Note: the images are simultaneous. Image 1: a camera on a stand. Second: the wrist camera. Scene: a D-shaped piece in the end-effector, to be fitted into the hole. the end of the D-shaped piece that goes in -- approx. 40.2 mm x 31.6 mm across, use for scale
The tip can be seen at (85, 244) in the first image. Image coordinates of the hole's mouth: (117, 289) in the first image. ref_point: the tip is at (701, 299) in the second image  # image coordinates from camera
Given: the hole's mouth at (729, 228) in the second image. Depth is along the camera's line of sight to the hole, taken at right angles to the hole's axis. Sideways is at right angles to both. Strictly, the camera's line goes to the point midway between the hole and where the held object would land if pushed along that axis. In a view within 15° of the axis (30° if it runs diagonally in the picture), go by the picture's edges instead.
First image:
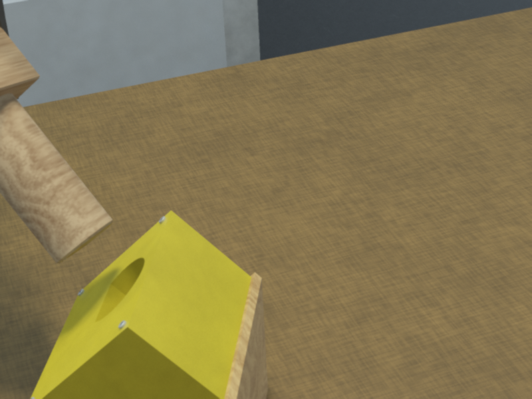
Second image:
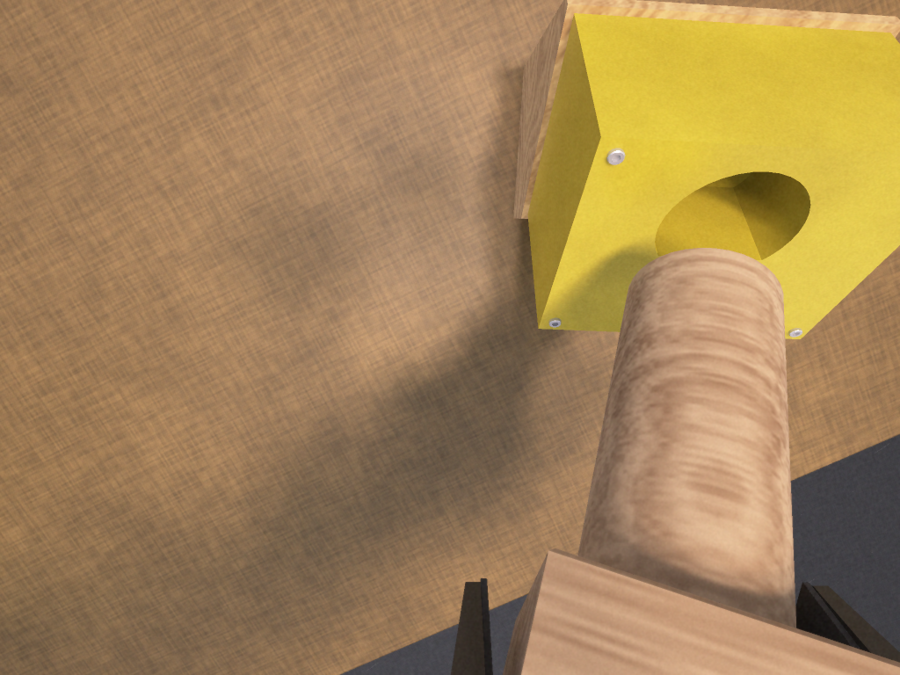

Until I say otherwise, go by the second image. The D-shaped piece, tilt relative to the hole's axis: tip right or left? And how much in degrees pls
right, 13°
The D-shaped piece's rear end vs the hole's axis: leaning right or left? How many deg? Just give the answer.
left, 13°
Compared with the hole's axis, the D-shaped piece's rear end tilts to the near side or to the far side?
near side
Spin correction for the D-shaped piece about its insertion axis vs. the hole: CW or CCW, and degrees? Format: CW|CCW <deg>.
CW 4
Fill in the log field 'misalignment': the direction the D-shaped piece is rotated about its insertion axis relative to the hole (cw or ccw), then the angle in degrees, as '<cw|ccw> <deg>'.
ccw 4
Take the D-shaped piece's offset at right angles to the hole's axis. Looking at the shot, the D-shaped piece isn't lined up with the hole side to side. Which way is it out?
Left
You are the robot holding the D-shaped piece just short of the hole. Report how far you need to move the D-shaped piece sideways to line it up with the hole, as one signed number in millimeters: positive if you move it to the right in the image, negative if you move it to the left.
+13.1 mm
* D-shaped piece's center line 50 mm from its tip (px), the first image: (28, 173)
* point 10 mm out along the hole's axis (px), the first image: (103, 278)
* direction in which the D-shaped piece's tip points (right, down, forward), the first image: [0.62, 0.78, 0.03]
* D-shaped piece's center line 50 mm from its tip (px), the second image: (688, 452)
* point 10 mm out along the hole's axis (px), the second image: (738, 252)
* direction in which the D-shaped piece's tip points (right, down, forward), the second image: [0.32, -0.75, 0.57]
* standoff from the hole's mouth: 27.5 mm
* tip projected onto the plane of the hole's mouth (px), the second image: (680, 229)
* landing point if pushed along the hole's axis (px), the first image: (123, 274)
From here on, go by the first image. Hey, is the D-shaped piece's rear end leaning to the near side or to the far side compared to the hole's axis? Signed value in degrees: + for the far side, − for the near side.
13
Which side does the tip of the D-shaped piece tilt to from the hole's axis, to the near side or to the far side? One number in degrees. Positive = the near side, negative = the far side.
13
